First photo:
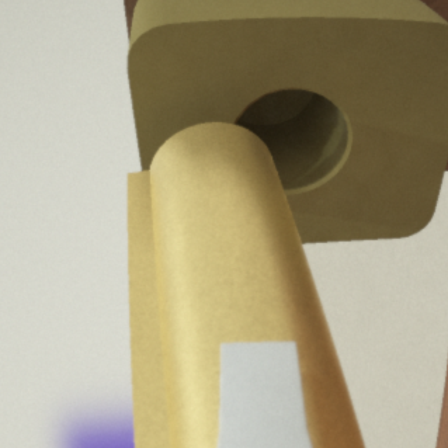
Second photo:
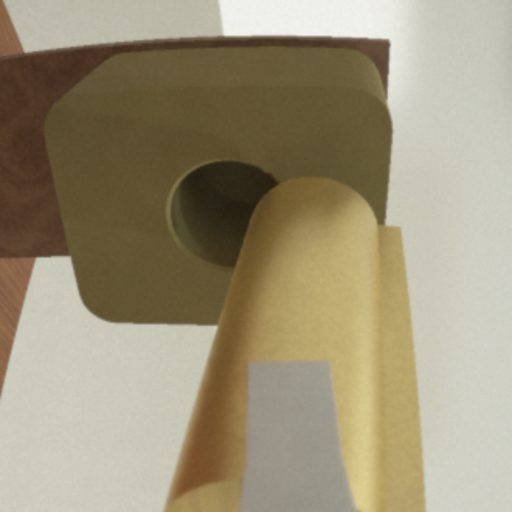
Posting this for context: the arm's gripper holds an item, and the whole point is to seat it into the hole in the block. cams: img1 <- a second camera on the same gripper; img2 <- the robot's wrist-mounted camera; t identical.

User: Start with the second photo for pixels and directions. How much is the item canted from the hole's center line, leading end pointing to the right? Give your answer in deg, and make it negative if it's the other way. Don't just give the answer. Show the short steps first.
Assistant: Leading end at (313, 236)
30 mm back along its center line: (305, 300)
If it were straight, that would be at (310, 303)
The difference has a component of 5.2 px to the left
At about 4.59 px/mm, that's 5.2 / 4.59 = 1.1 mm
Its tail end leans asin(1.1 / 30) = 2° that way, so its leading end points to the right
=> 2
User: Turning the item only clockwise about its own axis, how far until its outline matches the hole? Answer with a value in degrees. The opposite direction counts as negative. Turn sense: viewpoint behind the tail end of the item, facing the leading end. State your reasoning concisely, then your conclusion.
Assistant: Across its leading end, its midline runs from (239, 232) to (388, 240)
Matched to the hole, that would run from (239, 232) to (388, 240)
So it's rolled about 0°
=> 0
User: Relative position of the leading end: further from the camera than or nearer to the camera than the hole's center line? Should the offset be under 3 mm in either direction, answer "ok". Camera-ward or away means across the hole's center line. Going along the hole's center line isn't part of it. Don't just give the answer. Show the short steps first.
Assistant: The second photo: leading end at (313, 236), hole at (229, 217)
The first photo: leading end at (211, 176), hole at (291, 143)
Let g be the gap along the axis, d the offset away from the second photo's camera, and s the offset to the right in the second photo
s ≈ 22.7 mm
In the second photo it looks -1.5 mm out along the axis: 0.49 g + 0.87 d - 0.12 s = -1.5
In the first photo it looks 1.0 mm out along the axis: 0.52 g - 0.75 d - 0.41 s = 1.0
Solving: g = 12.1 mm, d = -5.4 mm
=> Nearer
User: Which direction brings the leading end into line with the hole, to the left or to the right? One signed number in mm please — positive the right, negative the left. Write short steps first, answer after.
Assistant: Leading end at (313, 236), hole at (229, 217)
Gap along the axis ≈ 11.9 mm
Pushed straight in, it lands at (314, 214)
Its miss has a component of 83.4 px to the right
Scale that way ≈ 3.67 px/mm
Offset = 83.4 / 3.67 = 22.7 mm
=> -22.7
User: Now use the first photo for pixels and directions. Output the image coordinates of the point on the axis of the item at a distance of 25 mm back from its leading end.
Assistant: (223, 236)
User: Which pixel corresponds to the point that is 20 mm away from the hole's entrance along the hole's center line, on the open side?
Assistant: (305, 182)
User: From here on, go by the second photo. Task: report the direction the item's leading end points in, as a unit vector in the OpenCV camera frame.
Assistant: [0.13, -0.67, 0.73]
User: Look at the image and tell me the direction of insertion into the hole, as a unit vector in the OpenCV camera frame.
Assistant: [0.09, -0.69, 0.71]
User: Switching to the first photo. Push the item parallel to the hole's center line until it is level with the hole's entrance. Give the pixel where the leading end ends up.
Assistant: (208, 154)
